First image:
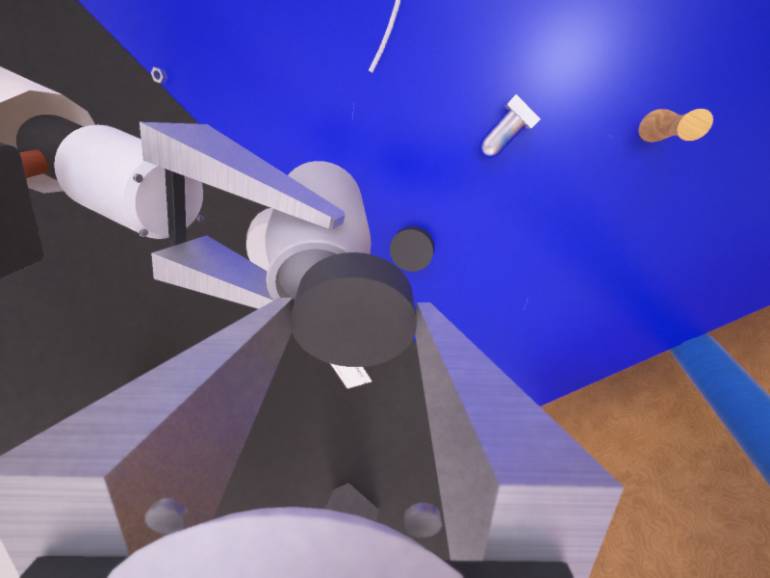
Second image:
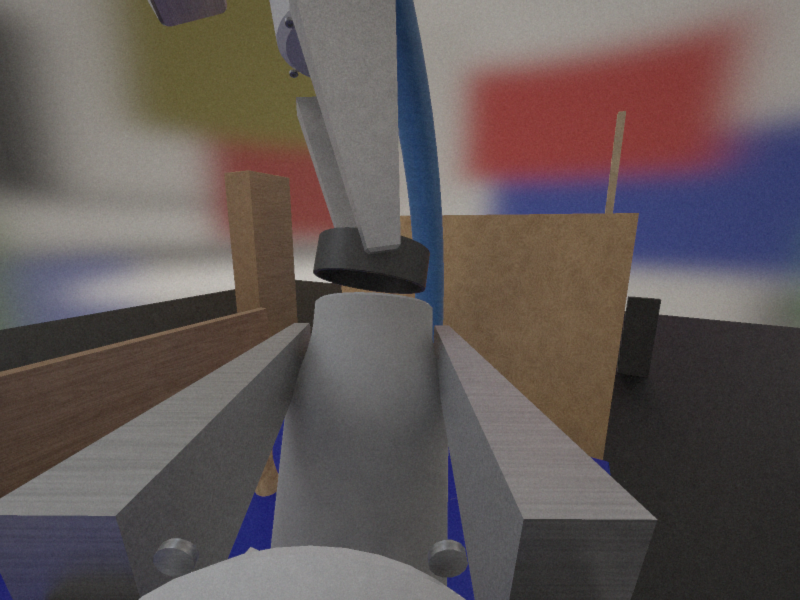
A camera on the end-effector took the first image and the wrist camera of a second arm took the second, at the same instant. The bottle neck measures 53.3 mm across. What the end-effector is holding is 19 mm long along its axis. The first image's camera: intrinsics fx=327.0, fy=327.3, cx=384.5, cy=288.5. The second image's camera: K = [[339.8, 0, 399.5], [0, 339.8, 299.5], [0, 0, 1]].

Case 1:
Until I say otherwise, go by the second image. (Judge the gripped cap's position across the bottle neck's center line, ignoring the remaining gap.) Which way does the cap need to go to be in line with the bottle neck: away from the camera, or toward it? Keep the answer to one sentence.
It needs to go toward the camera.
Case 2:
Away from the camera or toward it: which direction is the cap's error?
Away from the camera.
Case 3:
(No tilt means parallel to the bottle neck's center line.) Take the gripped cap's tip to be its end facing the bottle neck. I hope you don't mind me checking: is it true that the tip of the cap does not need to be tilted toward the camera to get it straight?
No
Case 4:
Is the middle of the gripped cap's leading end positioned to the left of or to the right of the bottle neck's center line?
Left
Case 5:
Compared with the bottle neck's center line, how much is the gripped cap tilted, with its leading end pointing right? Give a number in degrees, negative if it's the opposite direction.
-5
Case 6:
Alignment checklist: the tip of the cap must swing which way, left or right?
right
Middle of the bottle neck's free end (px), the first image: (317, 284)
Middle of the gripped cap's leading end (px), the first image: (355, 300)
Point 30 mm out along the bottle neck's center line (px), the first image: (315, 320)
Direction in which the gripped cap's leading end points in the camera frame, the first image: [-0.03, -0.63, 0.78]
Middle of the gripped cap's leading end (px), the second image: (369, 282)
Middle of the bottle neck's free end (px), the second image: (374, 305)
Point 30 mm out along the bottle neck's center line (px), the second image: (378, 243)
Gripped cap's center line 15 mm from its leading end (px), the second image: (373, 255)
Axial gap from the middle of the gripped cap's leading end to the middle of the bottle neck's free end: 15.6 mm
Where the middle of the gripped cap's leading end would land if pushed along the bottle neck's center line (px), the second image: (367, 312)
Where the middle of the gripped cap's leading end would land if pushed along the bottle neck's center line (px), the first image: (353, 283)
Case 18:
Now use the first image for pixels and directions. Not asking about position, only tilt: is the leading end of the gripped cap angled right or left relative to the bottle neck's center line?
Right
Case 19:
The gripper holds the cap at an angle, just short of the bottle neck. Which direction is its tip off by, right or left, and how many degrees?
Right, 6 degrees
